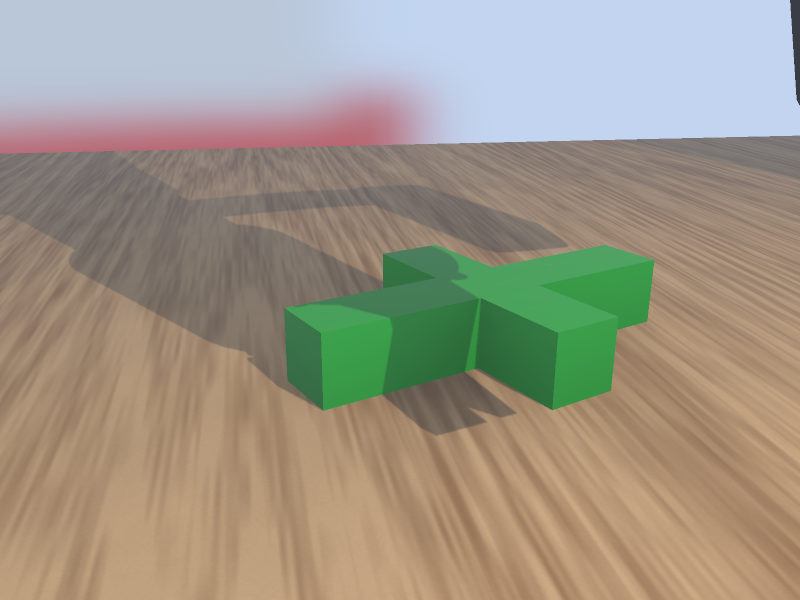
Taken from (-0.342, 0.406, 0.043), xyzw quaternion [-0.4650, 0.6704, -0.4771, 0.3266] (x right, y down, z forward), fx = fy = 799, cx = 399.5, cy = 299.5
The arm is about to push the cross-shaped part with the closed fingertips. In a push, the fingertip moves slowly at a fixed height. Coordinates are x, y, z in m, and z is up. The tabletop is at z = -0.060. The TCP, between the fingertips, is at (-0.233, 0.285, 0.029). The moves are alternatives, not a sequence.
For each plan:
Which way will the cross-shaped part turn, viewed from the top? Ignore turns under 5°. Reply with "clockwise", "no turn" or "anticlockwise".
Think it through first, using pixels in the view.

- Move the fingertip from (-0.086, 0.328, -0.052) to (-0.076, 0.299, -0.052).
Center of mass: (485, 315)
Path: (347, 304) to (414, 287)
Looking along the push, its line passes 0.046 m left of the center of mass.
Pushing on the left turns it clockwise.
Answer: clockwise

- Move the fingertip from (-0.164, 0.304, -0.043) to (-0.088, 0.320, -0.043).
Center of mass: (485, 315)
Path: (515, 353) to (370, 279)
Looking along the push, its line passes 0.021 m left of the center of mass.
Pushing on the left turns it clockwise.
Answer: clockwise

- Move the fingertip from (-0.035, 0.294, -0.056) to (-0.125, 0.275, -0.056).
Center of mass: (485, 315)
Path: (388, 265) to (532, 333)
Looking along the push, its line passes 0.016 m left of the center of mass.
Pushing on the left turns it clockwise.
Answer: clockwise

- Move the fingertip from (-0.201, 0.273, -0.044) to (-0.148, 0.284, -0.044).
Center of mass: (485, 315)
Path: (696, 393) to (548, 326)
Looking along the push, its line passes 0.002 m right of the center of mass.
That leaves almost no lever to turn it.
Answer: no turn

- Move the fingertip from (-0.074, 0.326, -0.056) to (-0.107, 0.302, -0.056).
Center of mass: (485, 315)
Path: (344, 303) to (438, 325)
The line of the push goes through the center of mass.
The fingertip meets that side 66° from head-on, so it slides along it, and the force ends up left of the center of mass.
That turns it clockwise.
Answer: clockwise
